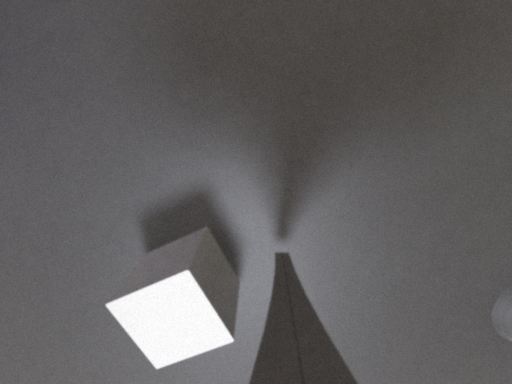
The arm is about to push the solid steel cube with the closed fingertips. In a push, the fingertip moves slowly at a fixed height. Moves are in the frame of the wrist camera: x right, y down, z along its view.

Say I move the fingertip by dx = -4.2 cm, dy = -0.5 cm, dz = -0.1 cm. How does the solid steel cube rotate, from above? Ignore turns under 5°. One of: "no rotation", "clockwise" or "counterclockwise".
counterclockwise

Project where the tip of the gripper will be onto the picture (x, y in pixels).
[189, 257]

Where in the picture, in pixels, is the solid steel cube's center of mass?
[184, 291]

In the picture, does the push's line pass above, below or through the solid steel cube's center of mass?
Above it

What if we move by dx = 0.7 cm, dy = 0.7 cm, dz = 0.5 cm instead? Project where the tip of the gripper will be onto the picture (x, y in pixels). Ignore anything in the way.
[294, 278]

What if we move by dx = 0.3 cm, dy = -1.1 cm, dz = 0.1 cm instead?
[287, 242]
